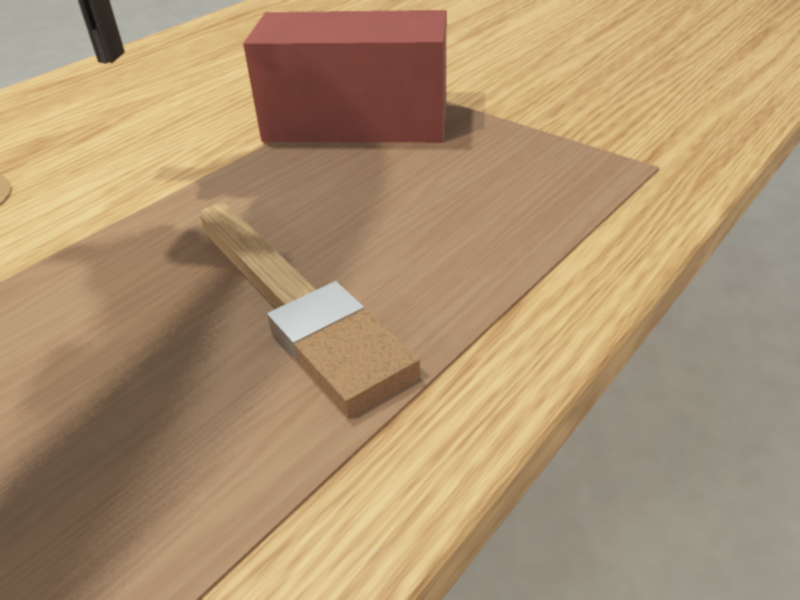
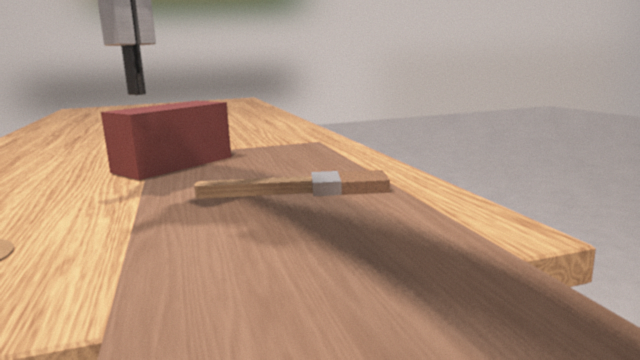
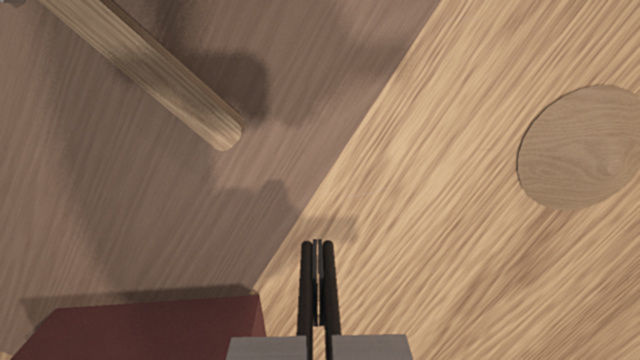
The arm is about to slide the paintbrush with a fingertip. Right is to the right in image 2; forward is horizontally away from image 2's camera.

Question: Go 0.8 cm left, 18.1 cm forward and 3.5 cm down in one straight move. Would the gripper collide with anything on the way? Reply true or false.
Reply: true
